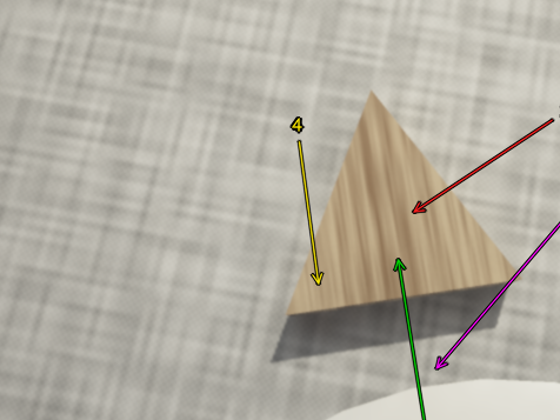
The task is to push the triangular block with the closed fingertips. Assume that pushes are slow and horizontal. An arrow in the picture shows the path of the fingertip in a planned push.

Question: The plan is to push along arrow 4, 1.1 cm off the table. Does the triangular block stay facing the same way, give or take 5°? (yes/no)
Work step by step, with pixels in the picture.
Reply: The push goes from (299, 141) to (318, 283).
In the picture, it goes mostly down.
The center of mass is at (391, 229).
The push's line passes left of the center of mass.
Pushing down, left of the center of mass, turns it counterclockwise.
Answer: no
